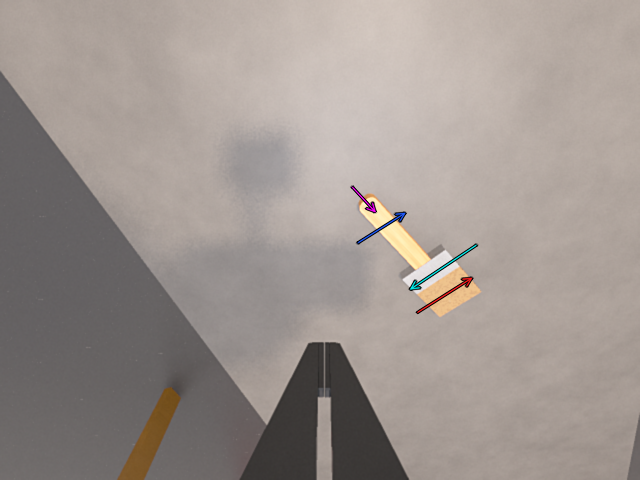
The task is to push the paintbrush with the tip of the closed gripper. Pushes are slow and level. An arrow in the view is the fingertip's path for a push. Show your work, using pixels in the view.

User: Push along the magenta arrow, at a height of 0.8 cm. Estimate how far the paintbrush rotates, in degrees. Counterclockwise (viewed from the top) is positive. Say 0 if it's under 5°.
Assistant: Center of mass: (424, 265)
Path: (352, 187) to (374, 211)
The line of the push goes through the center of mass.
That leaves almost no lever to turn it.
Answer: 0
